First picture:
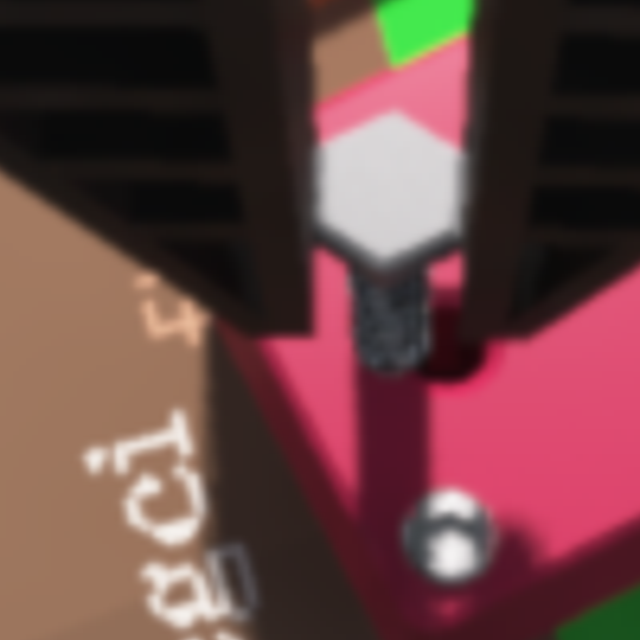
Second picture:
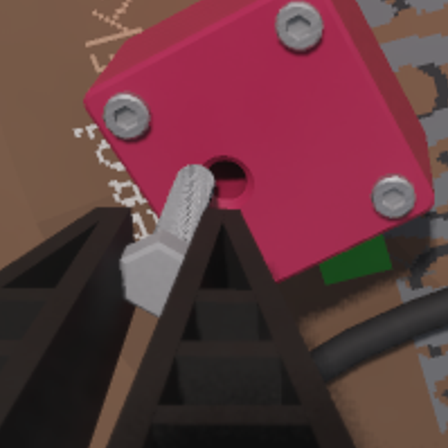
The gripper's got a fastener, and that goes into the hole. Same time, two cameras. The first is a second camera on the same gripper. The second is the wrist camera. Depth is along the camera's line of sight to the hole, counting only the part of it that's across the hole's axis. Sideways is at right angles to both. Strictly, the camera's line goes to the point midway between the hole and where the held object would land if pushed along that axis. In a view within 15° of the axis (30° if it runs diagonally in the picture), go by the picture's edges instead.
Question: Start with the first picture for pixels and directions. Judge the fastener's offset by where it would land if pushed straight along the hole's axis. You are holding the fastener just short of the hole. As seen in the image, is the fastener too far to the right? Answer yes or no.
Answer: No
